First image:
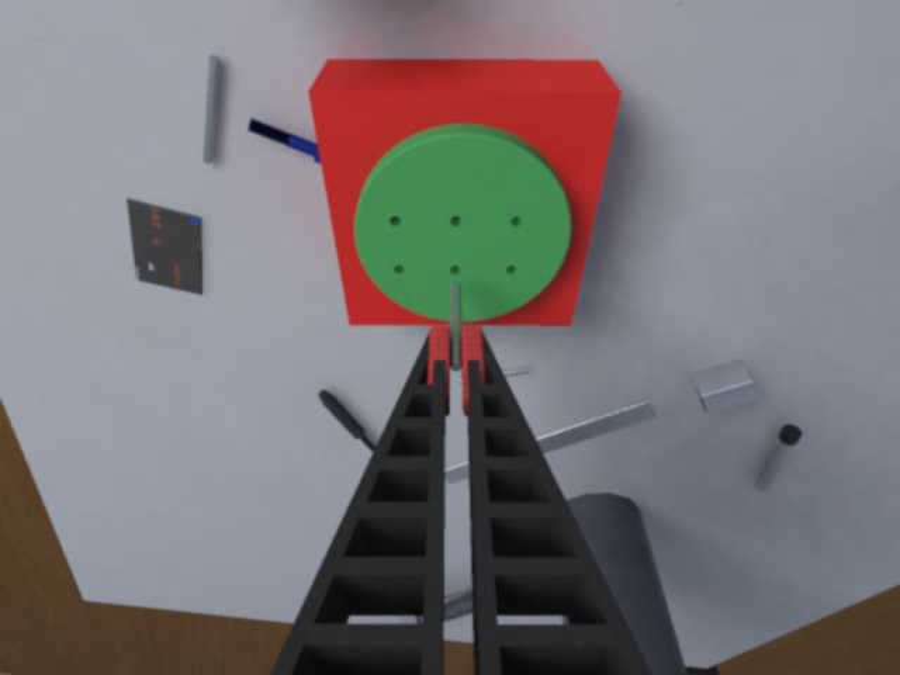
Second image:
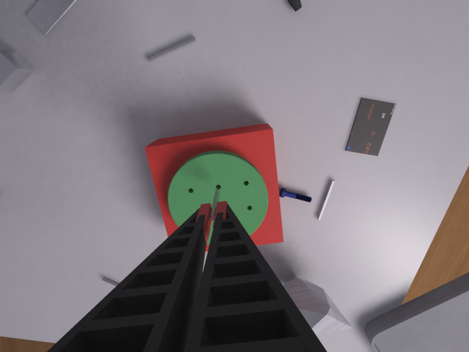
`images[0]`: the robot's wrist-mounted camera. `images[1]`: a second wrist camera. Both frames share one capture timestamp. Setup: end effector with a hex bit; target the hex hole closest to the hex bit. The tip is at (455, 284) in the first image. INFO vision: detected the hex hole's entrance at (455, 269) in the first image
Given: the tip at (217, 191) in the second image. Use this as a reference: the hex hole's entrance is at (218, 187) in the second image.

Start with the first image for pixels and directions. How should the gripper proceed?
It's lined up and straight, so guide it straight in.
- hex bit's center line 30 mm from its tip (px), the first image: (456, 346)
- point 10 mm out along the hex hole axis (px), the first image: (455, 287)
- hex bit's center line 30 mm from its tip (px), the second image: (214, 211)
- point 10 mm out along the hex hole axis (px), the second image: (217, 192)
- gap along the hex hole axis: 8.6 mm
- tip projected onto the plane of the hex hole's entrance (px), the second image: (218, 187)
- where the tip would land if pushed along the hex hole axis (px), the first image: (455, 270)
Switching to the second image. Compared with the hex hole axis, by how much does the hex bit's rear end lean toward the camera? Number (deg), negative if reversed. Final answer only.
0
